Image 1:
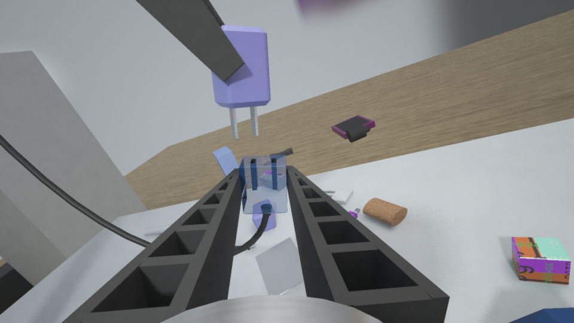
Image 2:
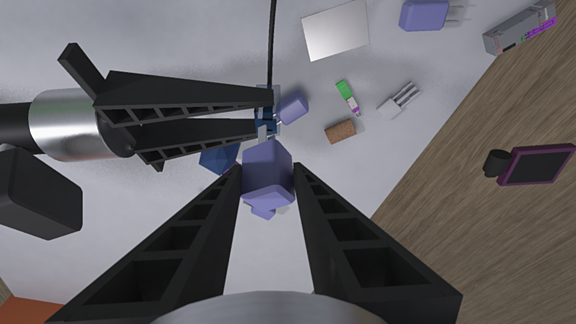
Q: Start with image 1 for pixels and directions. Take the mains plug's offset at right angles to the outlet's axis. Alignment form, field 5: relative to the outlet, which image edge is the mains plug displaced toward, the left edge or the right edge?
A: Left edge

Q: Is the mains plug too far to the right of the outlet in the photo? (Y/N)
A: N

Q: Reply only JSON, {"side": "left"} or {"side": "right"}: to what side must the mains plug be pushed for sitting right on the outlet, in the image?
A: {"side": "right"}

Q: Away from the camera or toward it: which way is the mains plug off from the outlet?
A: away

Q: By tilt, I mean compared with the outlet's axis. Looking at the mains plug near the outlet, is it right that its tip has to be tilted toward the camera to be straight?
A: No

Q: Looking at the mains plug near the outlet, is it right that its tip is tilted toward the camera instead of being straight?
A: Yes

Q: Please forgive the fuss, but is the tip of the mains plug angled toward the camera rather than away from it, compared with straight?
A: Yes
